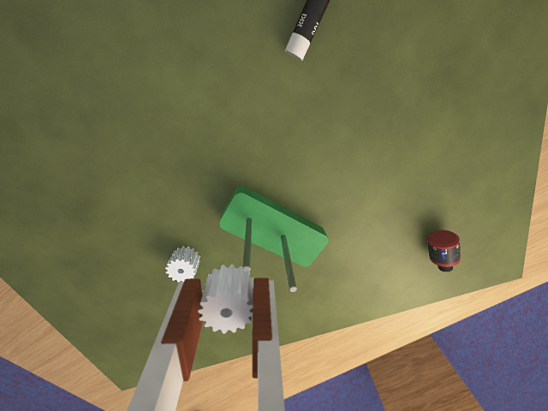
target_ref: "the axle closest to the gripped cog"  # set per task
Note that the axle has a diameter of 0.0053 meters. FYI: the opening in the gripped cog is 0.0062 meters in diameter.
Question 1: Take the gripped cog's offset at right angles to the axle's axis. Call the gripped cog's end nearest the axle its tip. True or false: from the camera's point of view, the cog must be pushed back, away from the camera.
True

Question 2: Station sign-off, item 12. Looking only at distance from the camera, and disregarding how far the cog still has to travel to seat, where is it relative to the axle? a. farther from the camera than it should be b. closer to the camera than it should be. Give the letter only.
b

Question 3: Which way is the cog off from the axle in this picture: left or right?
left

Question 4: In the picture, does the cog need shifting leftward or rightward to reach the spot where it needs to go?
It needs shifting rightward.
